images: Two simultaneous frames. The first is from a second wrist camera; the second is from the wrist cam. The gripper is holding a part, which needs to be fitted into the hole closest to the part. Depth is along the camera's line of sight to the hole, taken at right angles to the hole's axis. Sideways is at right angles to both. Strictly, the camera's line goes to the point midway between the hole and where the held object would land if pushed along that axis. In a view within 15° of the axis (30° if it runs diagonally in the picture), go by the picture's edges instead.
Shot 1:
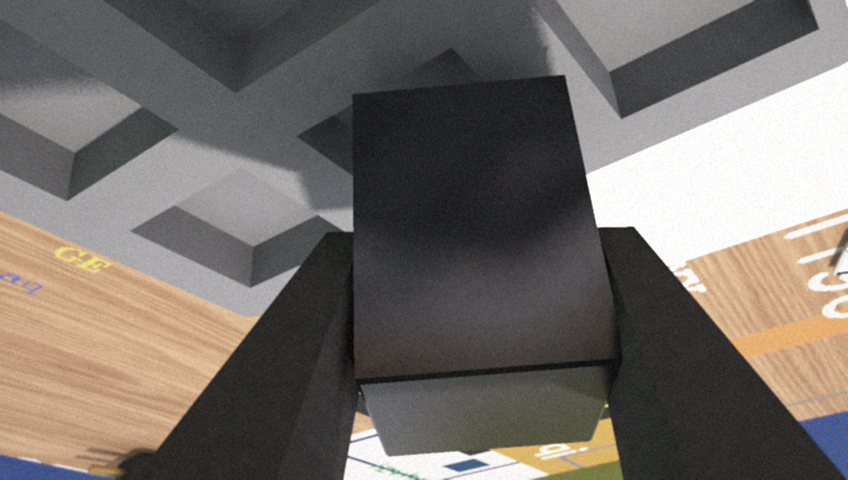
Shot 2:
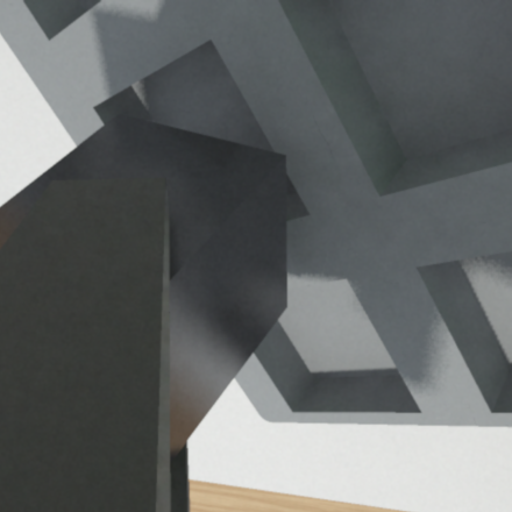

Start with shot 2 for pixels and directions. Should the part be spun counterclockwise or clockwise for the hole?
Counterclockwise

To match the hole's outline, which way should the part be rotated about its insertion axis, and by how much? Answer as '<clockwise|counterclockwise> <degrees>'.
counterclockwise 32

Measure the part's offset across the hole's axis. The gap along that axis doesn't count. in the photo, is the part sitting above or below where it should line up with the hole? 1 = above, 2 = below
2

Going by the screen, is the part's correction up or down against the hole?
The correction is up on the screen.
